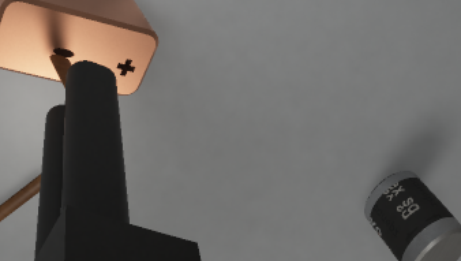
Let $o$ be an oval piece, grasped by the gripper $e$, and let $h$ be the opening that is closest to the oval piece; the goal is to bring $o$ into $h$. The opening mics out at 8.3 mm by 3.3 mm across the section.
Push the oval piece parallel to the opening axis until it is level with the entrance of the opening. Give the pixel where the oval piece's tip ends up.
(58, 56)

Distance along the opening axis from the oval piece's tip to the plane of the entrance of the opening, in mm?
2 mm

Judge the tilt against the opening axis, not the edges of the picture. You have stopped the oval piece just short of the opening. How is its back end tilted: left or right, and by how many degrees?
Right, 4°

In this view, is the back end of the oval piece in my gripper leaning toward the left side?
No

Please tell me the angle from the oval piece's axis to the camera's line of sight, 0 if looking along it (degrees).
24°

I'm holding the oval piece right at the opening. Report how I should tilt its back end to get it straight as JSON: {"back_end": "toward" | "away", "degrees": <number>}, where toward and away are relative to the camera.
{"back_end": "away", "degrees": 6}

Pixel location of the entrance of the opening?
(63, 52)

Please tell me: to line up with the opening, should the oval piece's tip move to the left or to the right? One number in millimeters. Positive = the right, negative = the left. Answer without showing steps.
2

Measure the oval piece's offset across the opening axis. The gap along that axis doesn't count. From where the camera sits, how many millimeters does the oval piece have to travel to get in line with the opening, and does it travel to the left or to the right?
2 mm, to the right

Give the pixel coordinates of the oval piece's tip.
(59, 59)

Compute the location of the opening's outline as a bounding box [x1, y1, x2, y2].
[53, 48, 74, 57]
